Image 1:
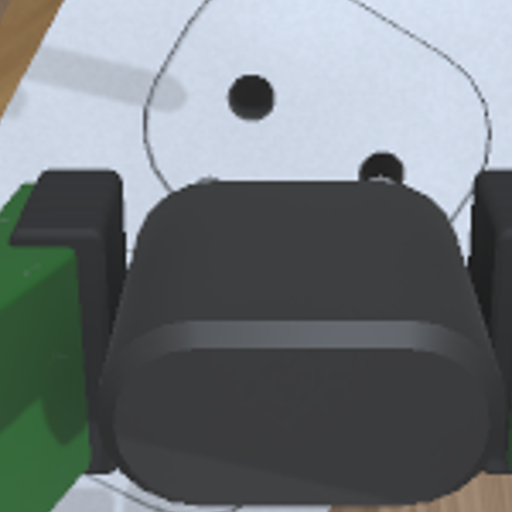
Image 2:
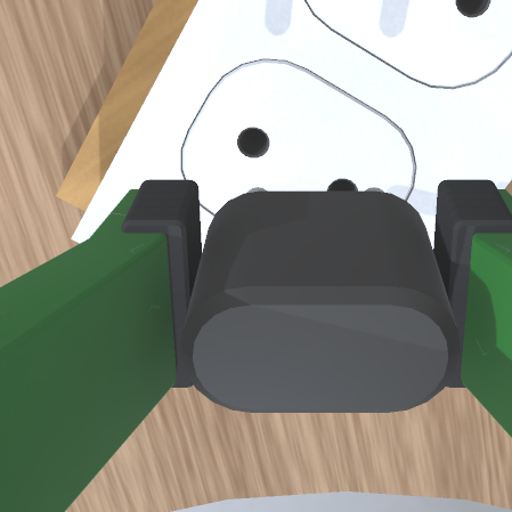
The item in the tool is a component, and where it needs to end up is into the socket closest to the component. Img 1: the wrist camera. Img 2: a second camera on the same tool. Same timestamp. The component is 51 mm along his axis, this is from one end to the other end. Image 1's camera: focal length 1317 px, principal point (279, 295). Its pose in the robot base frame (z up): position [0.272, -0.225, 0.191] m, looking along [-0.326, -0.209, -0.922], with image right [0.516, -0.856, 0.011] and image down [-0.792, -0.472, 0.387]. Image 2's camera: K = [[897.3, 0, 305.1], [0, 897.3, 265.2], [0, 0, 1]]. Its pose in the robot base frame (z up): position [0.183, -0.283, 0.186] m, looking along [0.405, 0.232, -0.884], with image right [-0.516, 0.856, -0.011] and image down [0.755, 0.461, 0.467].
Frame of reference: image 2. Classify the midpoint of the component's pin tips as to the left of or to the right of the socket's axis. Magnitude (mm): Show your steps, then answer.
Tip at (315, 198), socket at (298, 168)
Gap along the axis ≈ 17.5 mm
Pushed straight in, it lands at (315, 160)
Its miss has a component of 17.2 px to the right
Scale that way ≈ 5.48 px/mm
Offset = 17.2 / 5.48 = 3.1 mm
So: Right, 3.1 mm
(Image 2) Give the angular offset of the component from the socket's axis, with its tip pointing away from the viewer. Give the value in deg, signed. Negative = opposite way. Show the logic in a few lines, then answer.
Tip at (315, 198)
50 mm back along its center line: (320, 355)
If it were straight, that would be at (315, 371)
The difference has a component of 16.0 px toward the viewer
At about 7.24 px/mm, that's 16.0 / 7.24 = 2.2 mm
Its back end leans asin(2.2 / 50) = 3° that way, so its tip points away from the viewer
So: +3
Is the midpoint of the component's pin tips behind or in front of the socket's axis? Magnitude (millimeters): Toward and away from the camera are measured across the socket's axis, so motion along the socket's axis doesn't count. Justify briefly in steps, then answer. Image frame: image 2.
Image 2: tip at (315, 198), socket at (298, 168)
Image 1: tip at (294, 193), socket at (317, 136)
Let g be the gap along the axis, d the offset away from image 2's camera, and s the offset to the right in image 2
s ≈ 3.1 mm
In image 2 it looks 4.8 mm out along the axis: 0.37 g + 0.93 d - 0.02 s = 4.8
In image 1 it looks 5.9 mm out along the axis: 0.28 g - 0.95 d - 0.16 s = 5.9
Solving: g = 17.3 mm, d = -1.6 mm
So: In front, 1.6 mm
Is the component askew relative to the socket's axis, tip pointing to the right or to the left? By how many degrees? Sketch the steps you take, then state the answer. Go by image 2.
Tip at (315, 198)
50 mm back along its center line: (320, 355)
If it were straight, that would be at (315, 371)
The difference has a component of 4.4 px to the right
At about 8.68 px/mm, that's 4.4 / 8.68 = 0.5 mm
Its back end leans asin(0.5 / 50) = 1° that way, so its tip points to the left
So: Left, 1°
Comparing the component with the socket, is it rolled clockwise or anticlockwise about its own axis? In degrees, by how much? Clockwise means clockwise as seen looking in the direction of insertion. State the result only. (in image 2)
Anticlockwise, 31°
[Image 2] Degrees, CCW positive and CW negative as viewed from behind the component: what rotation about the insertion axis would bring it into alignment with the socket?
-31°
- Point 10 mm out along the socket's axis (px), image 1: (320, 160)
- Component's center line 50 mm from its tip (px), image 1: (301, 422)
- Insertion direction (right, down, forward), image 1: [-0.01, -0.39, 0.92]
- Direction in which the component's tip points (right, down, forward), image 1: [0.00, -0.43, 0.90]
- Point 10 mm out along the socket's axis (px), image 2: (297, 189)
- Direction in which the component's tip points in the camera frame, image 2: [0.00, -0.43, 0.90]
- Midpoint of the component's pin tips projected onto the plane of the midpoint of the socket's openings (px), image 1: (291, 148)
